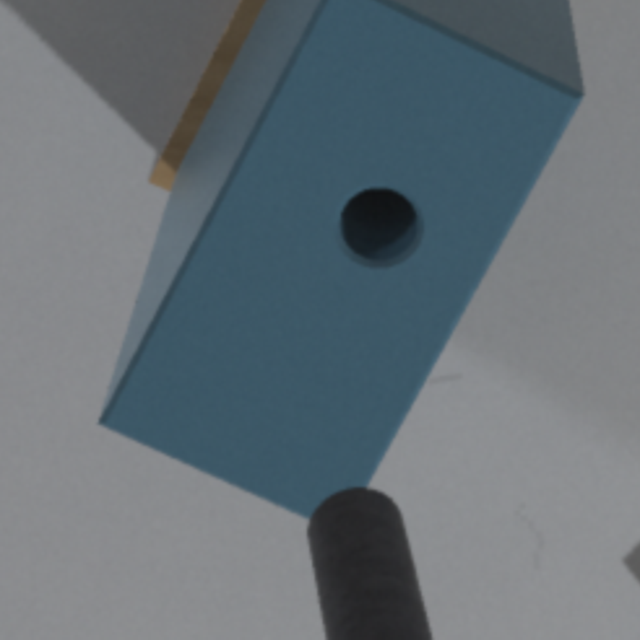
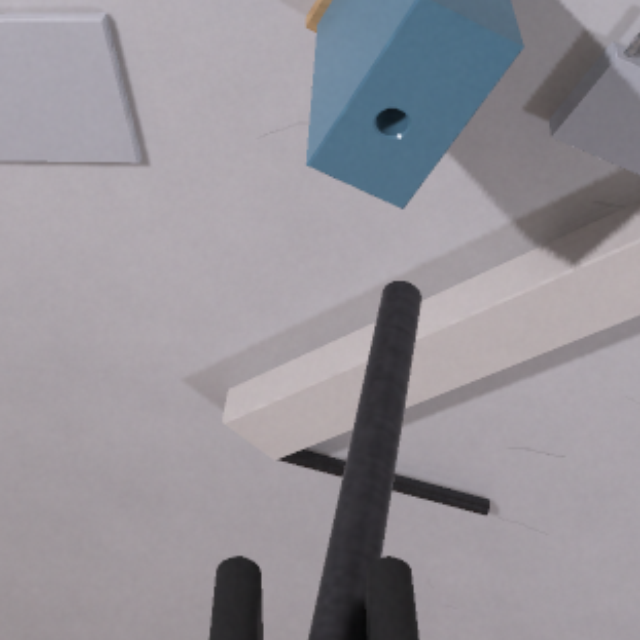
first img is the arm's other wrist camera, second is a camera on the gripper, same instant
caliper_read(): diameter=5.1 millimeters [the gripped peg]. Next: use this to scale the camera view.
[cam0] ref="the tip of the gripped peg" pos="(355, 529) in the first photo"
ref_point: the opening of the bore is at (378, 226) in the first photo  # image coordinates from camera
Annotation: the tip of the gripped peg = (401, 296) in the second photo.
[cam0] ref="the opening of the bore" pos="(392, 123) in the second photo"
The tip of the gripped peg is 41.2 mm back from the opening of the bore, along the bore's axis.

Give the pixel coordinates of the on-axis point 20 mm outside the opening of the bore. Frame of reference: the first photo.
(369, 346)
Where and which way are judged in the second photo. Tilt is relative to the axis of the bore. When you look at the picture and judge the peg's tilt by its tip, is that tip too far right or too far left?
The tip is too far right.
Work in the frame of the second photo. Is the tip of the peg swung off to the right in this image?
Yes.
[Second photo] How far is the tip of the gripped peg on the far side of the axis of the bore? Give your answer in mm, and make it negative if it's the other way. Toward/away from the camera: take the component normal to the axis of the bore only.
-0.9
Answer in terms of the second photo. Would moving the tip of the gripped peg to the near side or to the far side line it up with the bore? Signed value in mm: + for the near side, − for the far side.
-0.9
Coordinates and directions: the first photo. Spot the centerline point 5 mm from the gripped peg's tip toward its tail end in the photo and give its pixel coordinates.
(367, 584)
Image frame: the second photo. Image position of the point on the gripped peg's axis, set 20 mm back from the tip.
(380, 411)
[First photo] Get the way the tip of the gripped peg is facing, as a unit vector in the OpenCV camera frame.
[-0.19, -0.31, 0.93]
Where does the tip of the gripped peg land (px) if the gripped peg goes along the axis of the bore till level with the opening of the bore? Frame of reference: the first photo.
(378, 238)
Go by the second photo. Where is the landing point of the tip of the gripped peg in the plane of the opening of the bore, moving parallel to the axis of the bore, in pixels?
(392, 119)
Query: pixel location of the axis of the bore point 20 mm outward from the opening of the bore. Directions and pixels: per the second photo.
(396, 199)
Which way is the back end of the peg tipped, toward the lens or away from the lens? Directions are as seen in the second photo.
Toward the lens
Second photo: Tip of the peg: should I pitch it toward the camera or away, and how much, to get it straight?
Toward, 6°
